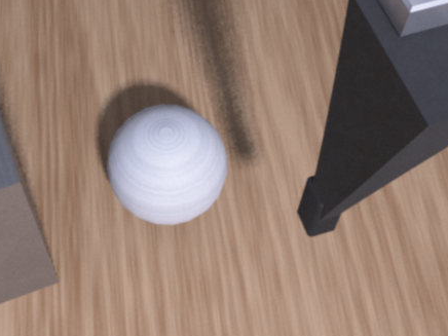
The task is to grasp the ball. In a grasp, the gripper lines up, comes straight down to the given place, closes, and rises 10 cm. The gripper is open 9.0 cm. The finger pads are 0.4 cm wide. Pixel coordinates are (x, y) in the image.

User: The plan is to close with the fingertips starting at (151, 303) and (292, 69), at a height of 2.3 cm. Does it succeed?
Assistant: No
